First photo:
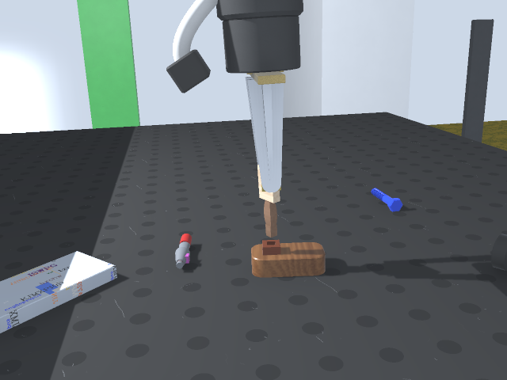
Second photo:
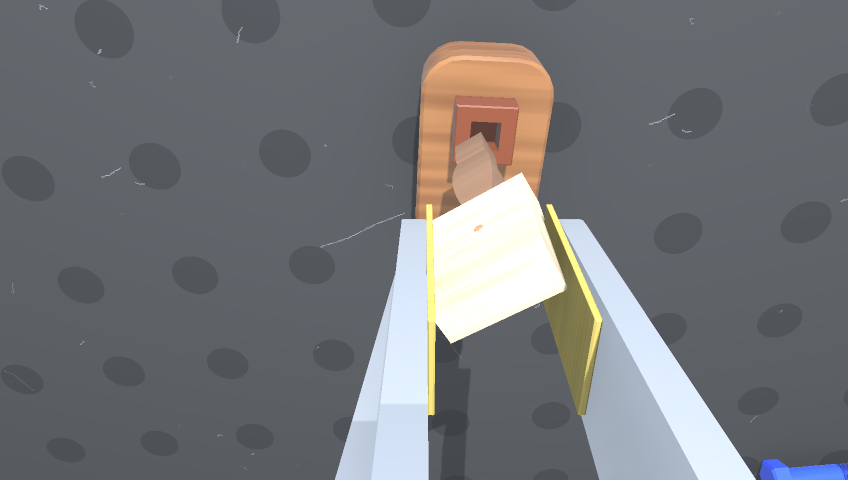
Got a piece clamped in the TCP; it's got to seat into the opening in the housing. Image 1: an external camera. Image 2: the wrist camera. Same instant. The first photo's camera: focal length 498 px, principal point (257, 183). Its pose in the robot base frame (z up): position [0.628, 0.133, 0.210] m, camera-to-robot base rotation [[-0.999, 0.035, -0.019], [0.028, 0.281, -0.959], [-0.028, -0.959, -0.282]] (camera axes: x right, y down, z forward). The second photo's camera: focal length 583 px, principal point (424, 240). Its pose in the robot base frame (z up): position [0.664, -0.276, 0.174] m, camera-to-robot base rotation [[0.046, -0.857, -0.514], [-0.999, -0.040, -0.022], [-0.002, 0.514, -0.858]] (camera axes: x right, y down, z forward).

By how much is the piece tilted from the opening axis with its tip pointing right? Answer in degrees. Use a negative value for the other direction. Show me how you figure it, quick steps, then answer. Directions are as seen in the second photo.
Tip at (475, 151)
50 mm back along its center line: (489, 248)
If it were straight, that would be at (495, 257)
The difference has a component of 4.0 px left
At about 5.61 px/mm, that's 4.0 / 5.61 = 0.7 mm
Its back end leans asin(0.7 / 50) = 1° that way, so its tip points right
Final answer: 1
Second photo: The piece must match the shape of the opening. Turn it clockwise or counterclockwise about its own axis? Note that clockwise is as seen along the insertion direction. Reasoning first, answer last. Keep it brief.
Across its tip, its midline runs from (462, 158) to (487, 143)
Matched to the opening, that would run from (460, 150) to (489, 151)
So it's rolled about 34° counterclockwise
Final answer: Clockwise
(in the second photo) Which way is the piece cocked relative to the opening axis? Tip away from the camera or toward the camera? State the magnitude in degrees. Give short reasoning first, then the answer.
If it were straight, the piece would be seen about 23° from end-on
It's seen about 20° from end-on
Its back end leans 23 - 20 = 3° toward the camera, so its tip points away from the camera
Final answer: Away, 3°
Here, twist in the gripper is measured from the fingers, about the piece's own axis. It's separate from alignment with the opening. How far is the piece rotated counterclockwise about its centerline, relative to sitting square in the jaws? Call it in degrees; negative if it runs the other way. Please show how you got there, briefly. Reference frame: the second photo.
Across its tip, its midline runs from (462, 158) to (487, 143)
Square in the fingers, that would run from (460, 150) to (489, 151)
So it's rolled about 32° counterclockwise
Final answer: 32
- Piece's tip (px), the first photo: (271, 235)
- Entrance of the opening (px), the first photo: (271, 243)
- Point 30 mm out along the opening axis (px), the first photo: (270, 212)
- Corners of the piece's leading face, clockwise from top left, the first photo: (266, 235), (272, 233), (277, 235), (271, 237)
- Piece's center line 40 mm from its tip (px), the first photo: (269, 194)
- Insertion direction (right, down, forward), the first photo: [0.03, 0.96, 0.28]
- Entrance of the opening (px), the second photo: (485, 136)
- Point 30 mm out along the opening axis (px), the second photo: (496, 185)
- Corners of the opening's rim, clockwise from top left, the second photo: (471, 121), (501, 122), (498, 151), (468, 149)
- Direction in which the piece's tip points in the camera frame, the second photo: [0.03, -0.48, 0.88]
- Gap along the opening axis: 9.1 mm
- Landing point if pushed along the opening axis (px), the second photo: (472, 137)
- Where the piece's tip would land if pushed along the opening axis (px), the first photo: (271, 244)
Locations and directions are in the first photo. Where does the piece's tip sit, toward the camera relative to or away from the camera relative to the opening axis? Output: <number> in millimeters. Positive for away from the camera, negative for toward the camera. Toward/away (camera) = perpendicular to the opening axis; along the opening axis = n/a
-3.3
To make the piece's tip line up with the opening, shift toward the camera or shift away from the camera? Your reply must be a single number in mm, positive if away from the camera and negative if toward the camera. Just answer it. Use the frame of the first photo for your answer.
3.3
